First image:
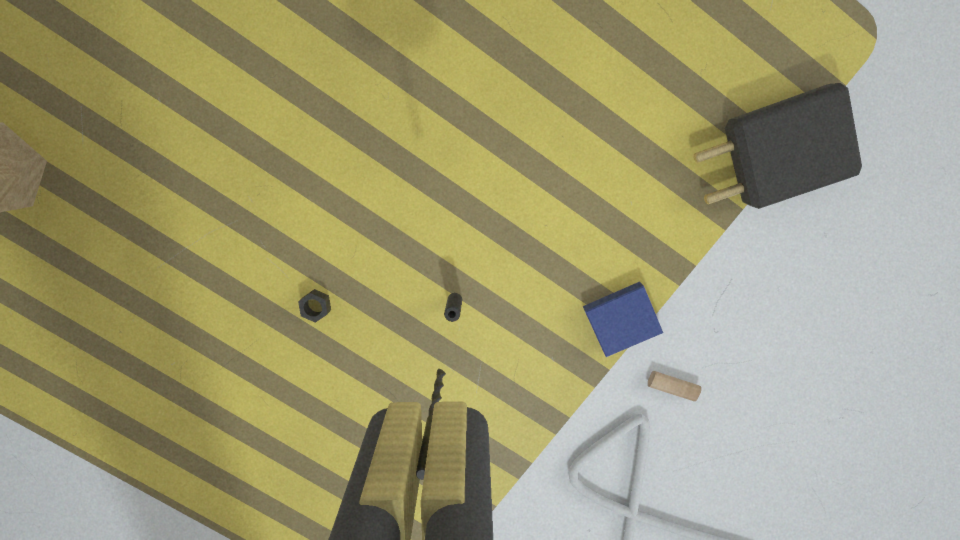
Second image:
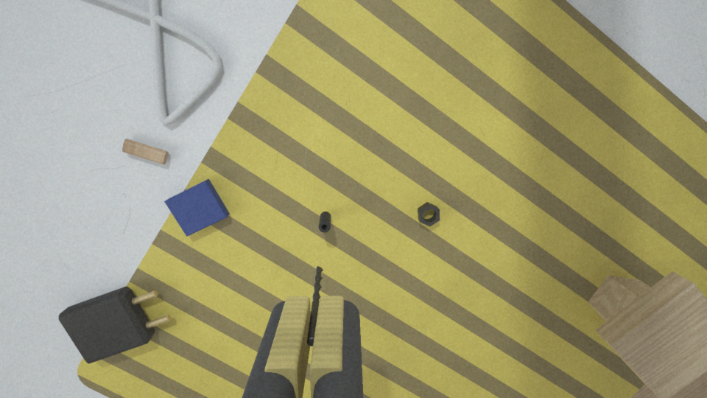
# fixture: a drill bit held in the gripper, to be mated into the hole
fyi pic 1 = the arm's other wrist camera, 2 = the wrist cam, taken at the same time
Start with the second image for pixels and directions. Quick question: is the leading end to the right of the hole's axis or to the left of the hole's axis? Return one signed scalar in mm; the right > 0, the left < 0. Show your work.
Leading end at (319, 268), hole at (324, 227)
Gap along the axis ≈ 57.0 mm
Pushed straight in, it lands at (324, 227)
Its miss has a component of 0.1 px to the left
Scale that way ≈ 1.68 px/mm
Offset = 0.1 / 1.68 = 0.1 mm
Final answer: -0.1
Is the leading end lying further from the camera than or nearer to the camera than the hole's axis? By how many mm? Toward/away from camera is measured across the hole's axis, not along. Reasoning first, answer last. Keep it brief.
The second image: leading end at (319, 268), hole at (324, 227)
The first image: leading end at (441, 371), hole at (452, 314)
Let g be the gap along the axis, d the offset away from the second image's camera, and s the offset to the right in the second image
s ≈ -0.1 mm
In the second image it looks 19.1 mm out along the axis: 0.33 g + 0.94 d = 19.1
In the first image it looks 19.8 mm out along the axis: 0.35 g - 0.94 d + 0.06 s = 19.8
Solving: g = 57.2 mm, d = 0.2 mm
Final answer: 0.2 mm further
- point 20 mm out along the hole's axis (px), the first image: (448, 331)
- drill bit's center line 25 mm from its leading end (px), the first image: (434, 409)
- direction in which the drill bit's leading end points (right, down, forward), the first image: [0.02, -0.27, 0.96]
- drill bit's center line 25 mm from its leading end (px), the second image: (317, 295)
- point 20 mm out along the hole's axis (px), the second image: (323, 239)
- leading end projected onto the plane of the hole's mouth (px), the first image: (452, 314)
